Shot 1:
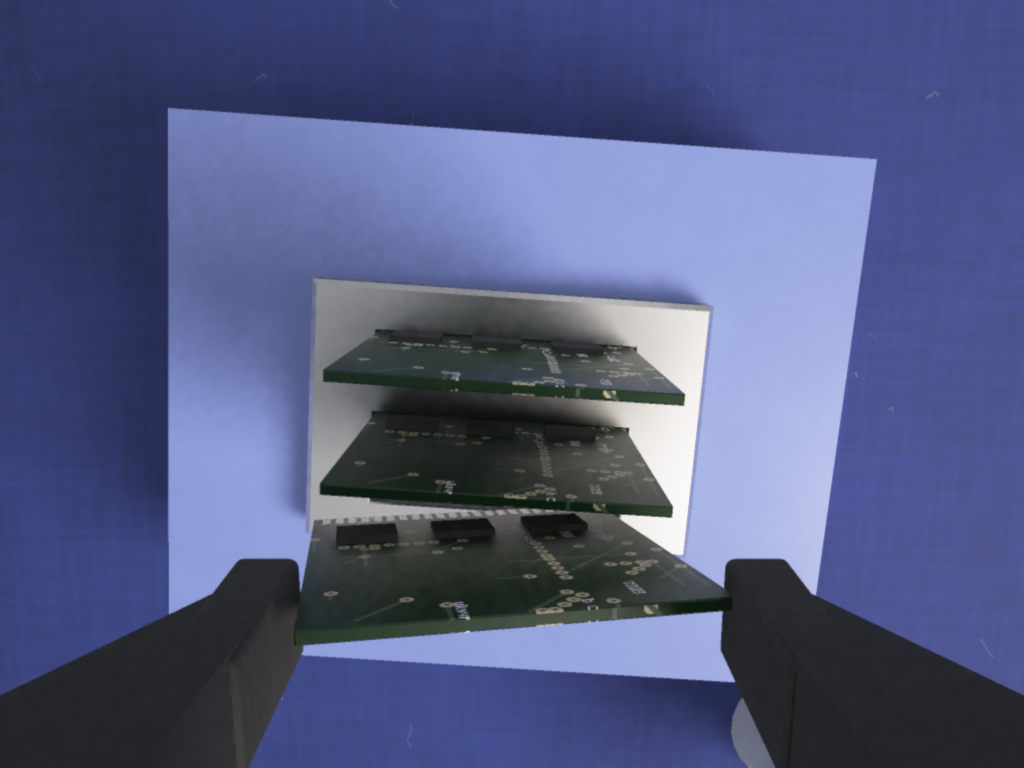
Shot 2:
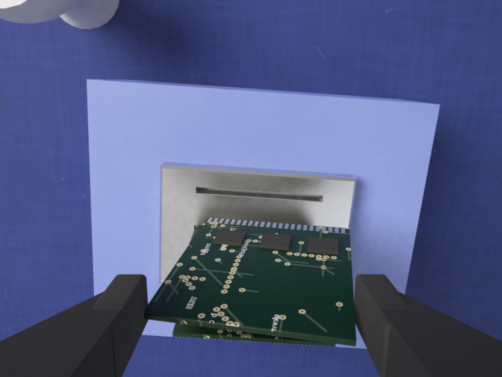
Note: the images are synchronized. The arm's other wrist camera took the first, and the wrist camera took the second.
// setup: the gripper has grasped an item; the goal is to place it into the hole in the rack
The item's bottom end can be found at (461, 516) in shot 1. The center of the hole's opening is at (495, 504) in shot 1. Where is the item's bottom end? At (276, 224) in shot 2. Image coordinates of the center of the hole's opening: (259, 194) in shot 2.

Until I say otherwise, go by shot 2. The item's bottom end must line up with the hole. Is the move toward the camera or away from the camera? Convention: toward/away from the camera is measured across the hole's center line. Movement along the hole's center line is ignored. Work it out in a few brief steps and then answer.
Shot 2: leading end at (276, 224), hole at (259, 194)
Shot 1: leading end at (461, 516), hole at (495, 504)
Let g be the gap along the axis, d the offset away from shot 2's camera, and s the offset to the right in shot 2
s ≈ 4.7 mm
In shot 2 it looks 10.3 mm out along the axis: 0.27 g + 0.96 d - 0.05 s = 10.3
In shot 1 it looks 2.2 mm out along the axis: 0.31 g - 0.94 d + 0.17 s = 2.2
Solving: g = 20.4 mm, d = 5.2 mm
Answer: toward
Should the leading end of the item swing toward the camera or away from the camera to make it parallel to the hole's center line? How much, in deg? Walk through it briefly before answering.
Leading end at (276, 224)
50 mm back along its center line: (245, 325)
If it were straight, that would be at (289, 305)
The difference has a component of 18.2 px away from the camera
At about 4.1 px/mm, that's 18.2 / 4.1 = 4.4 mm
Its rear end leans asin(4.4 / 50) = 5° that way, so its leading end points toward the camera
Answer: away, 5°
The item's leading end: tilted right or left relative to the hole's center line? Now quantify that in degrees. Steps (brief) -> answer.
Leading end at (276, 224)
50 mm back along its center line: (245, 325)
If it were straight, that would be at (289, 305)
The difference has a component of 47.2 px left
At about 4.62 px/mm, that's 47.2 / 4.62 = 10.2 mm
Its rear end leans asin(10.2 / 50) = 12° that way, so its leading end points right
Answer: right, 12°
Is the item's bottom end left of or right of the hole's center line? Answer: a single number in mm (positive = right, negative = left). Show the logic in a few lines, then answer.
Leading end at (276, 224), hole at (259, 194)
Gap along the axis ≈ 20.3 mm
Pushed straight in, it lands at (273, 206)
Its miss has a component of 12.3 px right
Scale that way ≈ 2.63 px/mm
Offset = 12.3 / 2.63 = 4.7 mm
Answer: 4.7
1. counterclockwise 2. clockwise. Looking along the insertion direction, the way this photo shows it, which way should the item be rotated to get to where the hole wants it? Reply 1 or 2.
2
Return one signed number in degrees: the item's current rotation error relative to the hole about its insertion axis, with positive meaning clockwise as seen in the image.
-4
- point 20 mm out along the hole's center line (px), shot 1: (492, 542)
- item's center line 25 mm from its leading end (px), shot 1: (485, 555)
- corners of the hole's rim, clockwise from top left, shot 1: (369, 490), (620, 507), (619, 518), (369, 501)
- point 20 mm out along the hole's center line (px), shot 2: (260, 211)
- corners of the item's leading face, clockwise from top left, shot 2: (209, 217), (348, 227), (347, 232), (209, 221)
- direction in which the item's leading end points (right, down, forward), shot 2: [0.19, -0.36, 0.91]
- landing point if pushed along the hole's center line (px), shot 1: (467, 481)
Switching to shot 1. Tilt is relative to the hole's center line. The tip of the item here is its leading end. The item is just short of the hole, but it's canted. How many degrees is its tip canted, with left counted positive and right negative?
+10°
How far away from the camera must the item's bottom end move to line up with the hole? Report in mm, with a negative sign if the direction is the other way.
3.9
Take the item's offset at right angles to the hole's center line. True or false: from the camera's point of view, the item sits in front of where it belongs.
True
